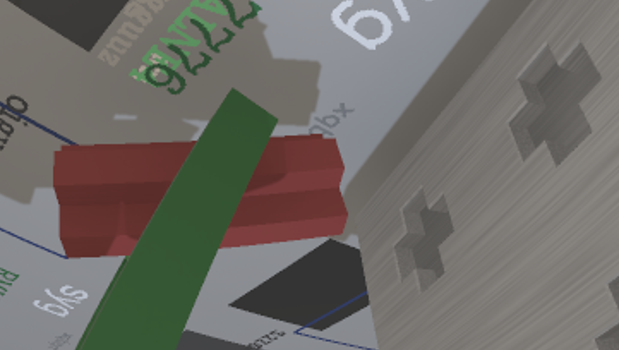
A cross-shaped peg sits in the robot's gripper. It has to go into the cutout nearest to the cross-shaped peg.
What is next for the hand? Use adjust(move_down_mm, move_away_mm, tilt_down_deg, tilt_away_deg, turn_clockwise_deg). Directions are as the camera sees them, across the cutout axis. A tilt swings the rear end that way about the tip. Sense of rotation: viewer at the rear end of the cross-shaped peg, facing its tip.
adjust(8.5, 2.1, -17, -7, 0)

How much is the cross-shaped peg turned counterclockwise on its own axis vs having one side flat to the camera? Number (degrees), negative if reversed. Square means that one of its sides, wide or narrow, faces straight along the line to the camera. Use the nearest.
+34

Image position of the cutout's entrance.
(420, 238)

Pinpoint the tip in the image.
(331, 182)

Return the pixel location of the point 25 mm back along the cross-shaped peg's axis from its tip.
(208, 193)

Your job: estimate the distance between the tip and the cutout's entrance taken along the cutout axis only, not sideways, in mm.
24.2 mm

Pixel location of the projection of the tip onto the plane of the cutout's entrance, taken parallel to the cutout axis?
(431, 202)
